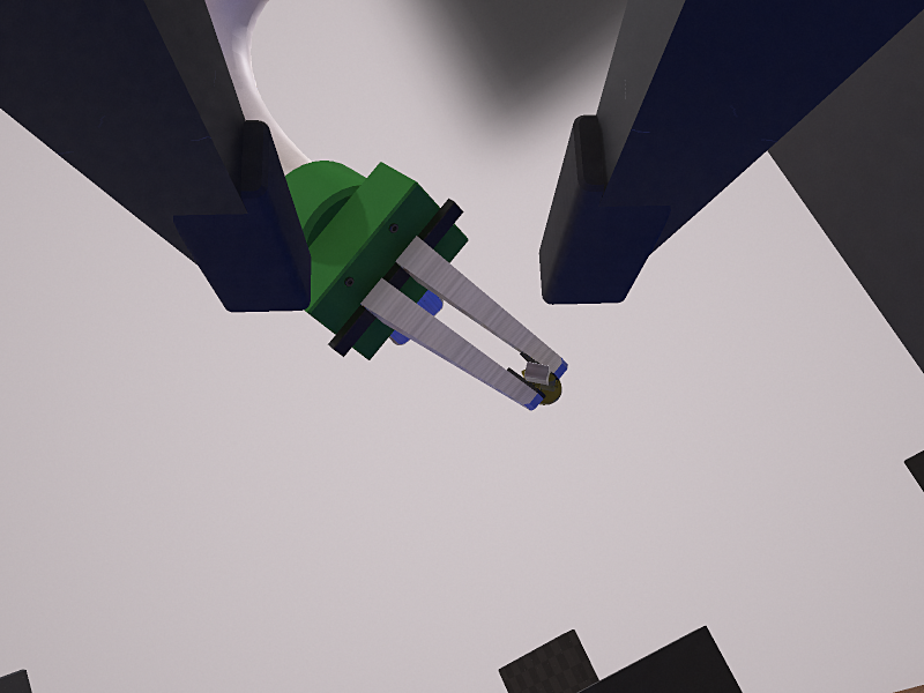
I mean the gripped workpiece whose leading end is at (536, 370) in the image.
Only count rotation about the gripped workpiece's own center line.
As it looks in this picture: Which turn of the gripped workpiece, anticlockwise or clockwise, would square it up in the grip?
Clockwise
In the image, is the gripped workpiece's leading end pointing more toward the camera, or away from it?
Toward
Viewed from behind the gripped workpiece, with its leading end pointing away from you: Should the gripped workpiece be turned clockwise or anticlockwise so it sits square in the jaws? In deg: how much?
Anticlockwise, 27 deg
